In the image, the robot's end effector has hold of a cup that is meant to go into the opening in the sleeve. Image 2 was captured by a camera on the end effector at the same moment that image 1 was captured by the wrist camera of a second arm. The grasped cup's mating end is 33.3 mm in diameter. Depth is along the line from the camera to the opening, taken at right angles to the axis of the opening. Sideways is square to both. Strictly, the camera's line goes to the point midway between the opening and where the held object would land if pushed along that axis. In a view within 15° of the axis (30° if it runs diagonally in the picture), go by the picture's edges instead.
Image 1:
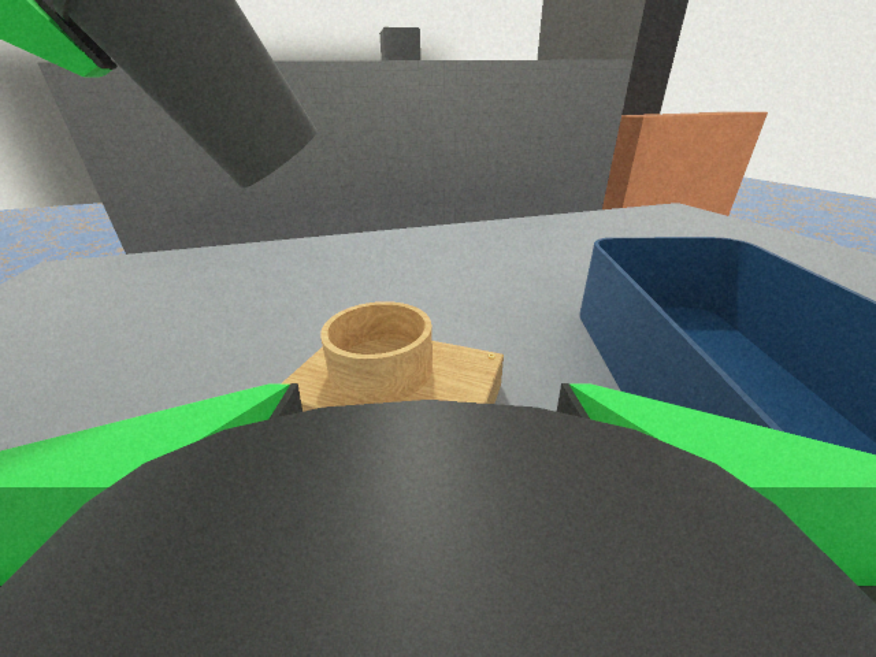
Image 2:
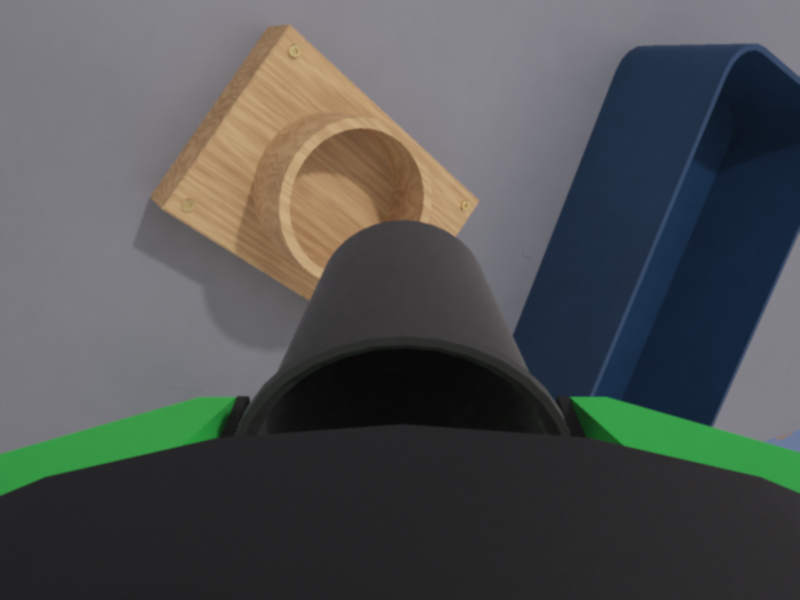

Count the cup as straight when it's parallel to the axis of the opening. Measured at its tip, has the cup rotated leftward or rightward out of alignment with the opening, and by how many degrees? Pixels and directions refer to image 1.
Rightward, 29°
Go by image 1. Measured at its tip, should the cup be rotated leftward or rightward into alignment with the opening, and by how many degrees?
Leftward, 29°
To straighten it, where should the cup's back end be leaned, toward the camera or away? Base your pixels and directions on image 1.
It should be leaned away from the camera.
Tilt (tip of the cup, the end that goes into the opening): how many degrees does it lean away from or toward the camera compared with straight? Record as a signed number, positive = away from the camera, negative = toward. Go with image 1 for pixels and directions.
6°
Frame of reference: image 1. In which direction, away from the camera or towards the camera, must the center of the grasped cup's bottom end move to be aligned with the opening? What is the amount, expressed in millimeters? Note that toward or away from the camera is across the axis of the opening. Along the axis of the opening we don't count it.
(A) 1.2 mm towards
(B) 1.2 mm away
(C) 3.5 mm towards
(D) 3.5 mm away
D
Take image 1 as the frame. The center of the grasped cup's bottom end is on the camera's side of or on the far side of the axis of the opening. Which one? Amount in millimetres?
camera's side, 3.5 mm
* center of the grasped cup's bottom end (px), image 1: (278, 158)
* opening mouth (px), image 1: (376, 326)
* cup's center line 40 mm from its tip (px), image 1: (176, 30)
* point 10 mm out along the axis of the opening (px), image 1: (374, 308)
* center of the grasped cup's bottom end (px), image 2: (402, 301)
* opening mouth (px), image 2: (360, 204)
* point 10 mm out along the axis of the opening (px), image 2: (375, 210)
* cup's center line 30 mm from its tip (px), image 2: (402, 382)
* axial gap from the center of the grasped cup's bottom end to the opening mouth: 75.9 mm
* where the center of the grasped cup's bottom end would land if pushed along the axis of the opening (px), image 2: (274, 221)
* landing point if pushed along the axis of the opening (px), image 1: (317, 339)
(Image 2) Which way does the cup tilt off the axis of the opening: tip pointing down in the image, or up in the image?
up
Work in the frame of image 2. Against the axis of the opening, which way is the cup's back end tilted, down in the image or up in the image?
down
